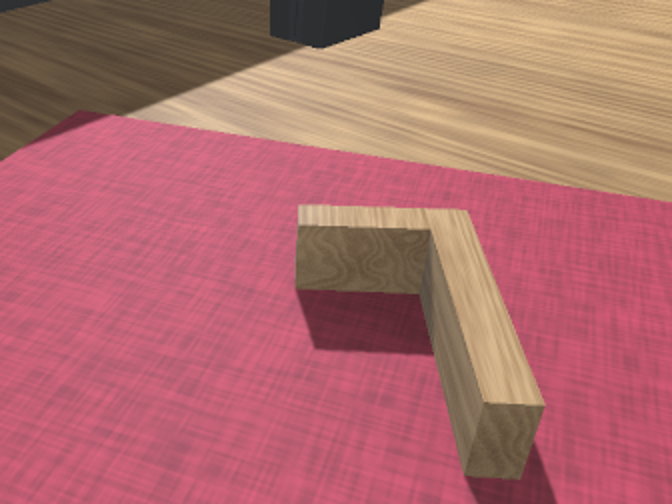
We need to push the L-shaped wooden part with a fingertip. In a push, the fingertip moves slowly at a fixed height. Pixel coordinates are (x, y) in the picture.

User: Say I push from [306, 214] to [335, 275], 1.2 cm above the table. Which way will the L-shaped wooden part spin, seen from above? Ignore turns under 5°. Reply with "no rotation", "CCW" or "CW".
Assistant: CCW
